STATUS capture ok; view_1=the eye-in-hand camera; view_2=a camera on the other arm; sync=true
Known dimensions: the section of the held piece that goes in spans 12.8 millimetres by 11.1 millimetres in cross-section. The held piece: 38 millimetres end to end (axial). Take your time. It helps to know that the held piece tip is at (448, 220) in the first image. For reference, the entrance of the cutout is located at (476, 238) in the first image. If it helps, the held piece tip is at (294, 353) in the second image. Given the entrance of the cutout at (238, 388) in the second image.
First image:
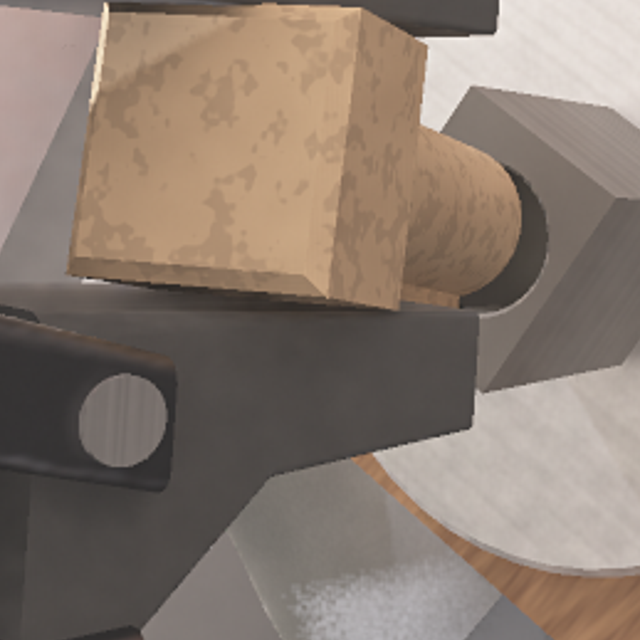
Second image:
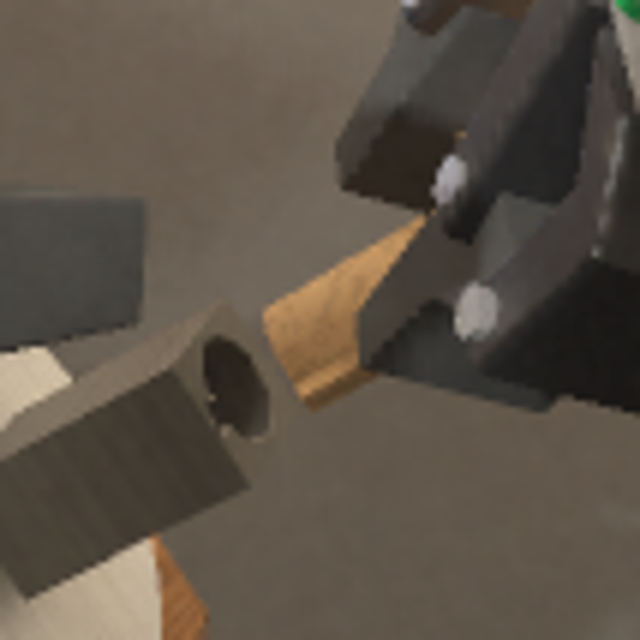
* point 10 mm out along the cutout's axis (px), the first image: (417, 239)
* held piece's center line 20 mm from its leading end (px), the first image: (336, 183)
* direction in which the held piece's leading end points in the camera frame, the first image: [0.26, 0.18, 0.95]
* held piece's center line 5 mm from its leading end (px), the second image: (334, 330)
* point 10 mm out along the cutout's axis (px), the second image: (314, 347)
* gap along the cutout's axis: 6.9 mm
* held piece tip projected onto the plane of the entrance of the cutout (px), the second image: (242, 381)
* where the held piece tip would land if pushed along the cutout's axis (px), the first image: (488, 220)
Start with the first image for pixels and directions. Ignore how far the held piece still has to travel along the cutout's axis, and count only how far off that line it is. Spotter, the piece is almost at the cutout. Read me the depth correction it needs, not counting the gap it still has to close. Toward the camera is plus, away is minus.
-0.9 mm
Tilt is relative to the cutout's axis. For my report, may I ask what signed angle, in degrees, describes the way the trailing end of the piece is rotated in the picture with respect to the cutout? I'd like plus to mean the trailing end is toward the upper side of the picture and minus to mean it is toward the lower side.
+7°
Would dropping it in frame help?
Yes
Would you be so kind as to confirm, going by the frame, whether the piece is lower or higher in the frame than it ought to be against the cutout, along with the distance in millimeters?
Higher, 1.3 mm
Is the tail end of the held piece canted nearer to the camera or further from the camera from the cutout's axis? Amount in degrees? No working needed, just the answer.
5 degrees nearer
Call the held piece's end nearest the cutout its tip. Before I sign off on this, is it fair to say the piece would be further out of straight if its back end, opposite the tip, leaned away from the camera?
No
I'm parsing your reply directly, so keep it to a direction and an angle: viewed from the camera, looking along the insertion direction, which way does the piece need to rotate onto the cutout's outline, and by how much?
clockwise 33°
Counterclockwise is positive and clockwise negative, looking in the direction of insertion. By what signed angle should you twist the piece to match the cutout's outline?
-33°
